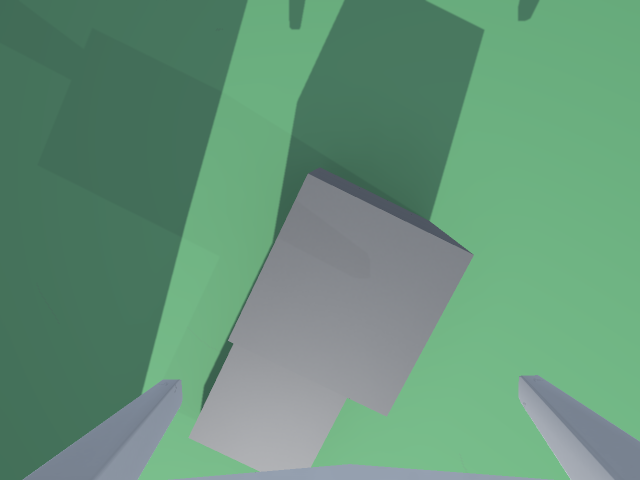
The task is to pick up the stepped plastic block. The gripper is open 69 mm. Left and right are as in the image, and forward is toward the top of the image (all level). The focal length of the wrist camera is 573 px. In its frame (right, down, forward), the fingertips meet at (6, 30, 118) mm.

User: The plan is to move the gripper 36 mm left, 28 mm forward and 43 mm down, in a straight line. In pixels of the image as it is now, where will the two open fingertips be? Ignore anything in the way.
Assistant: (90, 229) and (340, 224)

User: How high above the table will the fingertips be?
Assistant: 60 mm

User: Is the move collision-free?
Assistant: No

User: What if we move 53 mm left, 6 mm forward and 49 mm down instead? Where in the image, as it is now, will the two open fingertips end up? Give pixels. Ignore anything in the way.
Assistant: (50, 301) and (284, 297)

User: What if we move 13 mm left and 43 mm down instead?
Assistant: (179, 327) and (425, 324)
